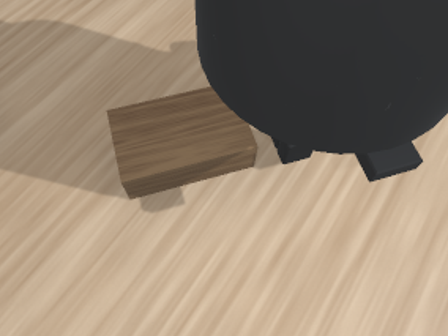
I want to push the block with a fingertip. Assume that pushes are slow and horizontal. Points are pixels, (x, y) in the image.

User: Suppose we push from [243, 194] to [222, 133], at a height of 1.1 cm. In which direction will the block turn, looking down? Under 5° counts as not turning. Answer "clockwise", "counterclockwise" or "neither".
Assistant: counterclockwise
